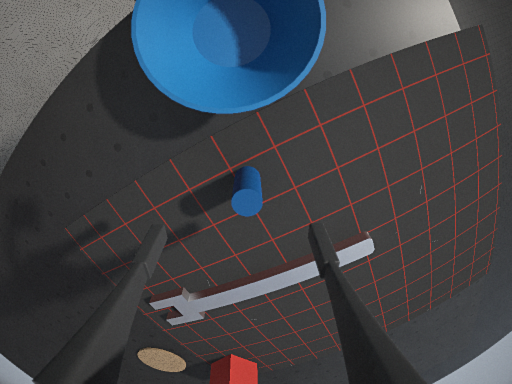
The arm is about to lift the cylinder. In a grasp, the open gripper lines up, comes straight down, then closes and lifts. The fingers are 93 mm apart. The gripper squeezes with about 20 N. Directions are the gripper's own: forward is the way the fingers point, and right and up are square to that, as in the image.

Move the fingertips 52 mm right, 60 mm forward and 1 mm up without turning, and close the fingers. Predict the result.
A finger hits the cylinder on the way in.

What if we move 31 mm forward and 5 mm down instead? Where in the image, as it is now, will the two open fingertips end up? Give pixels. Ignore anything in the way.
(178, 215) and (299, 213)

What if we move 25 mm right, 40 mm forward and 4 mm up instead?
(210, 198) and (329, 196)
